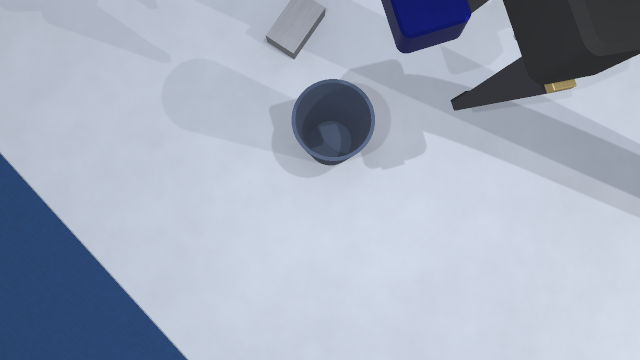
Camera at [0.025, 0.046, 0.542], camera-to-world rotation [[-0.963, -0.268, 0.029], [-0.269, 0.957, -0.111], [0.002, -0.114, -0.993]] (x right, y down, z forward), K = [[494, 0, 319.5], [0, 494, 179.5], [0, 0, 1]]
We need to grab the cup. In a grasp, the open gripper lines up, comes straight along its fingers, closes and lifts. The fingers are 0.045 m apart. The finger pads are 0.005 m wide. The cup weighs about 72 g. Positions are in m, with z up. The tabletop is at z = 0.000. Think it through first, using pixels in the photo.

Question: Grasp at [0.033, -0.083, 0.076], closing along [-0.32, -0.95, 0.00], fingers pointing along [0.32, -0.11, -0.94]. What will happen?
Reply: Open fingertips: [334, 123] and [360, 86]
Their height above the table: 0.076 m
Way in: clear.
The fingers overlap it by 0.032 m from their tips.
Width at the pads: 0.005 m
Once gripped, the pads press on it head-on.
Weight: about 72 g
Center of mass: [331, 132]
The pads can hold that.
Answer: It's held firmly, and lifts cleanly.
